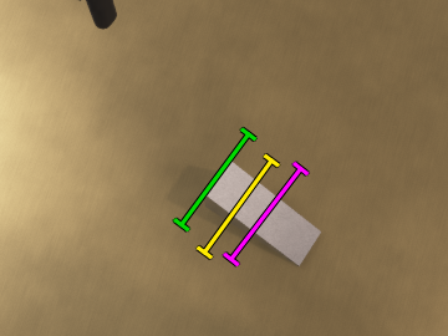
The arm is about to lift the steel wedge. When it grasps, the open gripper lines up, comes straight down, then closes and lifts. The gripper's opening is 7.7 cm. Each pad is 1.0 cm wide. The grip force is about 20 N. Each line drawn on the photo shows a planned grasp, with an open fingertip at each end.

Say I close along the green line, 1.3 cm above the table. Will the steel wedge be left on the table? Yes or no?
Yes
